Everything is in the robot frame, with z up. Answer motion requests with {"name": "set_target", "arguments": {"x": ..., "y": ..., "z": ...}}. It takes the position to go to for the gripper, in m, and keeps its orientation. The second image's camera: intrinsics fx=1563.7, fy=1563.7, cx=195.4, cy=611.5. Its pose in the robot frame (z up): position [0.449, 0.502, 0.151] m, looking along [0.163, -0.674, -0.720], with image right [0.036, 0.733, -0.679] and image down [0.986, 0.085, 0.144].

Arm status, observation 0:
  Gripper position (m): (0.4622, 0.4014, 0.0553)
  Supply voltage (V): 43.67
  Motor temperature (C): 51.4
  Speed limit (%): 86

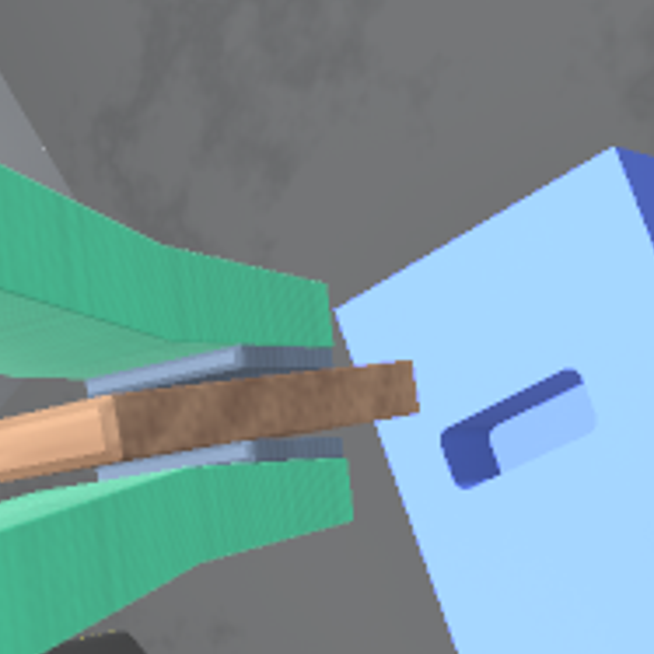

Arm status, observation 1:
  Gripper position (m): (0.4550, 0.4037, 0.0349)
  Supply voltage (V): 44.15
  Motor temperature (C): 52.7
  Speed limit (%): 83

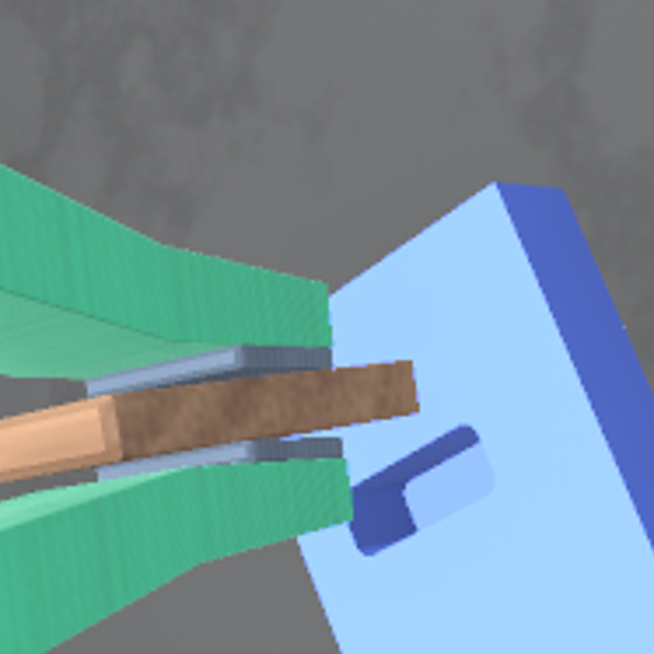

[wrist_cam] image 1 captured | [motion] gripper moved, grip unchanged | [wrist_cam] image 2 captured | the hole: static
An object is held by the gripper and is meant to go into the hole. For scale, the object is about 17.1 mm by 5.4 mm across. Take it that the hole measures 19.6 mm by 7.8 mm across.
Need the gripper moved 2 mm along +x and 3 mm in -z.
{"name": "set_target", "arguments": {"x": 0.4570, "y": 0.4037, "z": 0.0319}}
